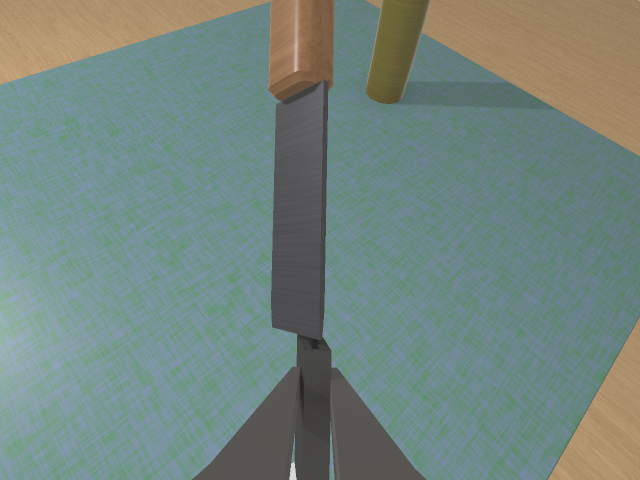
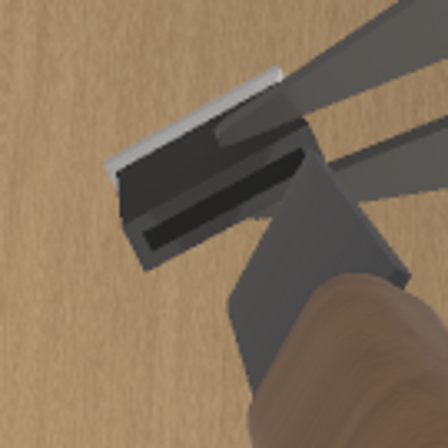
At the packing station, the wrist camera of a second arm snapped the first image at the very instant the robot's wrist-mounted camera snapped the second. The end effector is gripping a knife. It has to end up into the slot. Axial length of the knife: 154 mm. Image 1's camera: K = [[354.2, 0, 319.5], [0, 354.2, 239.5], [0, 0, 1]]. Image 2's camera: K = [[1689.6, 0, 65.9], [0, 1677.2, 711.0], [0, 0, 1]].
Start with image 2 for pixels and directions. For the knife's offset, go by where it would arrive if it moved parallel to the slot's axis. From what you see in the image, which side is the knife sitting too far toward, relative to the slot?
The right
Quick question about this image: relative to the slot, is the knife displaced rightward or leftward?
It's displaced rightward.
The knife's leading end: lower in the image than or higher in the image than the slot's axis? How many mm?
3.2 mm lower
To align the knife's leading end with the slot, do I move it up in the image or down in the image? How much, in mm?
3.2 mm up
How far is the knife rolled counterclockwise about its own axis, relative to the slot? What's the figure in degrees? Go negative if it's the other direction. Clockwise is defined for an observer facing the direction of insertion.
35
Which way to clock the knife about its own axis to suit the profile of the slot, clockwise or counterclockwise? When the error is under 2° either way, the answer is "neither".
Clockwise
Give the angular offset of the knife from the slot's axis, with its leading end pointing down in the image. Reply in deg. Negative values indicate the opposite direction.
0
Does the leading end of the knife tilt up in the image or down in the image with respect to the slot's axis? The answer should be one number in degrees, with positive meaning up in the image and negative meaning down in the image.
0
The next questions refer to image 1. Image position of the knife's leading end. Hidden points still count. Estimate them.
(295, 332)
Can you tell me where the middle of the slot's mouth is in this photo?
(312, 338)
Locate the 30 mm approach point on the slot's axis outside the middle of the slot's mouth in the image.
(314, 244)
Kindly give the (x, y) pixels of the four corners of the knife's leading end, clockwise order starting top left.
(271, 327), (274, 326), (322, 339), (319, 340)
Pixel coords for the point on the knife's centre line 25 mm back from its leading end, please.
(296, 250)
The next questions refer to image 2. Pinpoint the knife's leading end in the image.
(270, 227)
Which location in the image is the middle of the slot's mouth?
(225, 200)
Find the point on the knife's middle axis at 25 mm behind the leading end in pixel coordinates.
(289, 267)
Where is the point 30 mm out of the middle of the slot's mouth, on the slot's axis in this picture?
(242, 245)
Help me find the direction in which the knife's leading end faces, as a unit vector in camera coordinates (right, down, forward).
[0.01, -0.46, 0.89]
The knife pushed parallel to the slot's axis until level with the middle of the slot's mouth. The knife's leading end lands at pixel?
(268, 223)
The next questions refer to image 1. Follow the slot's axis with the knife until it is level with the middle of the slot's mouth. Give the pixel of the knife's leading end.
(294, 342)
